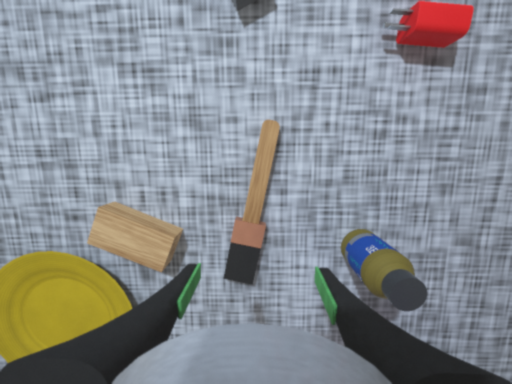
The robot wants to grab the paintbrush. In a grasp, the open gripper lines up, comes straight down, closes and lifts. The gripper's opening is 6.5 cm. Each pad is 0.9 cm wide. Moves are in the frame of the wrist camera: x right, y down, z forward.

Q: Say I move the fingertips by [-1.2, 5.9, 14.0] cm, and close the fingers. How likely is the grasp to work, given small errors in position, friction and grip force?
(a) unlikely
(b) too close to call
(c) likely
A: a

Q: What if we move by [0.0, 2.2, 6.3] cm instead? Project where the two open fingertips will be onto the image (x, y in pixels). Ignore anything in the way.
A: [218, 272] and [296, 275]
